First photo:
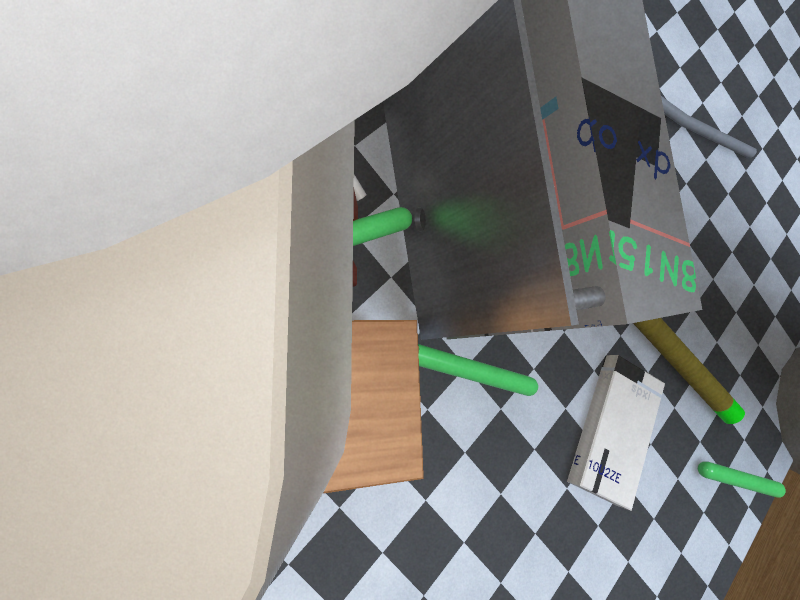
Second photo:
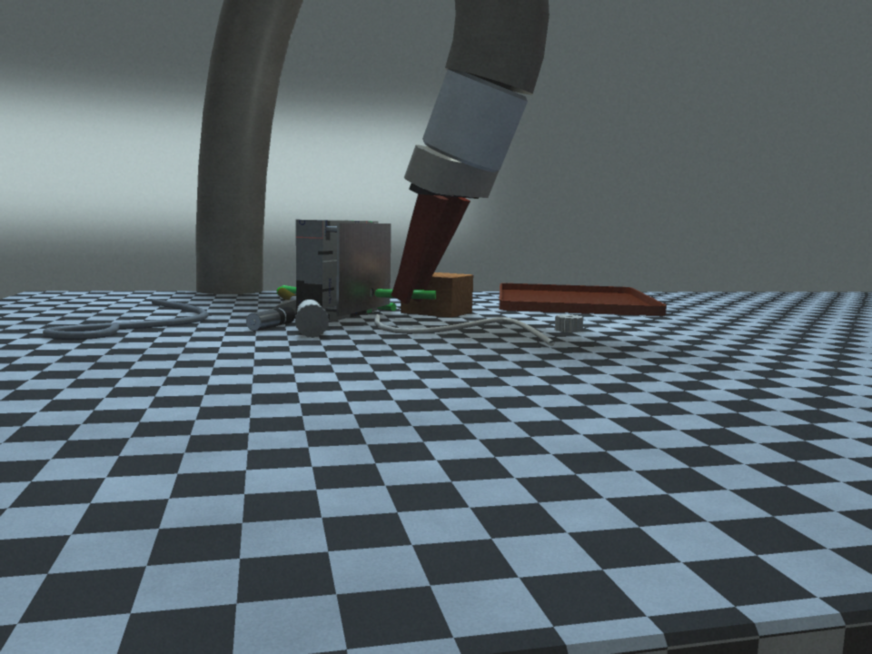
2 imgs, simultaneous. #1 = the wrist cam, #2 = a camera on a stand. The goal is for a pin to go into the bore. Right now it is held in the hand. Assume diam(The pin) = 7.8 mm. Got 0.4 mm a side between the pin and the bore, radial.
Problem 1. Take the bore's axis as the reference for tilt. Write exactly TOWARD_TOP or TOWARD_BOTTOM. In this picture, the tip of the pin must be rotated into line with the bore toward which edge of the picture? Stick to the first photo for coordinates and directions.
TOWARD_BOTTOM

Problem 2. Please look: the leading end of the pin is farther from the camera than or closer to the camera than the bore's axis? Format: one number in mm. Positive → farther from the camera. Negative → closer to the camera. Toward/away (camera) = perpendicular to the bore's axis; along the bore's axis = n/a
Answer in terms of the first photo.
0.3

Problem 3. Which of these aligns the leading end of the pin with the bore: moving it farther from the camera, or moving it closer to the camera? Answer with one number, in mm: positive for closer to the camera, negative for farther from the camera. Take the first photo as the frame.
0.3
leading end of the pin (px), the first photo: (410, 215)
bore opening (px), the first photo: (420, 219)
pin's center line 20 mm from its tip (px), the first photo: (358, 231)
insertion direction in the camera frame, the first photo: [0.91, -0.12, 0.40]
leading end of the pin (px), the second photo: (374, 293)
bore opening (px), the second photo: (372, 292)
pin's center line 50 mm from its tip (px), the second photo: (428, 294)
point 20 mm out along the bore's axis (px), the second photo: (391, 294)
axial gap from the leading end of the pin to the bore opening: 3.5 mm
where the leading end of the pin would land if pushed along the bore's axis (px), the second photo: (371, 292)
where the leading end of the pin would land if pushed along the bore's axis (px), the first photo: (419, 215)

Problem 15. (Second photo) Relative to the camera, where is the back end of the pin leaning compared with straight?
Away from the camera

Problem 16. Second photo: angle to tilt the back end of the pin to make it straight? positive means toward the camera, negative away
+12.1°

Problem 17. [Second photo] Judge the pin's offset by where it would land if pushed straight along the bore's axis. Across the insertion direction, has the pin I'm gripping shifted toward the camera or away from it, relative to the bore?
It has shifted toward the camera.
